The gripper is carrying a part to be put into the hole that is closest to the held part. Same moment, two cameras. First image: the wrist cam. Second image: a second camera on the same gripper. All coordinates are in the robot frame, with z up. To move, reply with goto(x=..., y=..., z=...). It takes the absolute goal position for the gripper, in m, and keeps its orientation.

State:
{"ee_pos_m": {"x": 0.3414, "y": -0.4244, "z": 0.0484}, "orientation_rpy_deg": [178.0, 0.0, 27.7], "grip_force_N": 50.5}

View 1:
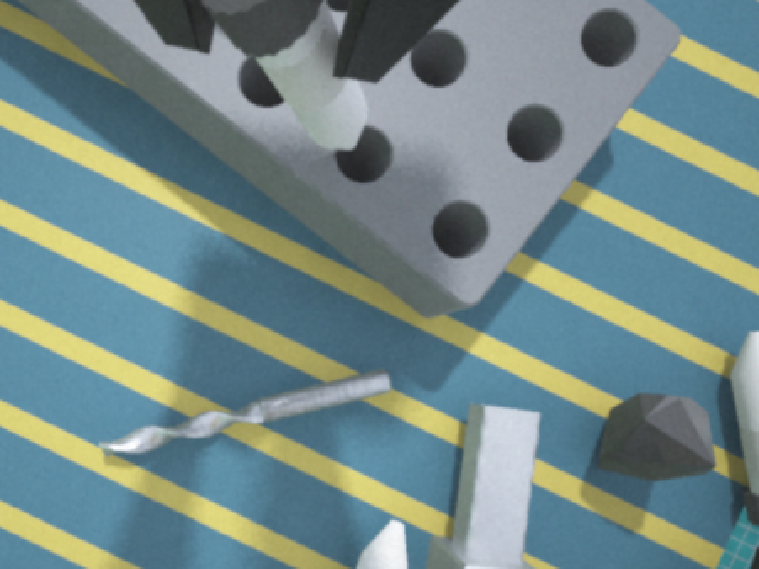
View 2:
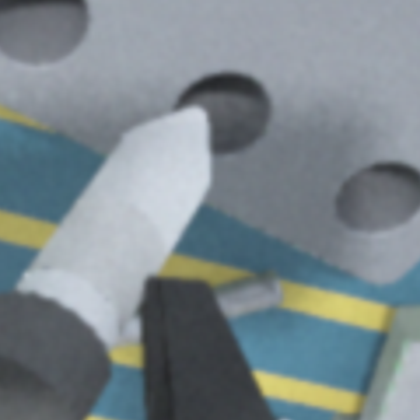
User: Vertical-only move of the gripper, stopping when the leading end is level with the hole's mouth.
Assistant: goto(x=0.3414, y=-0.4244, z=0.0463)
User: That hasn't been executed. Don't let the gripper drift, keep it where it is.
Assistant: goto(x=0.3414, y=-0.4244, z=0.0484)
